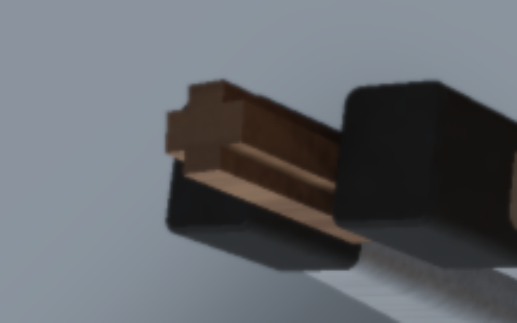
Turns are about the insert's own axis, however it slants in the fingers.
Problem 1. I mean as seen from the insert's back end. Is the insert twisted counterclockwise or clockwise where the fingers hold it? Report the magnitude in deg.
4.6 degrees clockwise
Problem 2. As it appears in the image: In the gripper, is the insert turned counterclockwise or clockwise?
counterclockwise
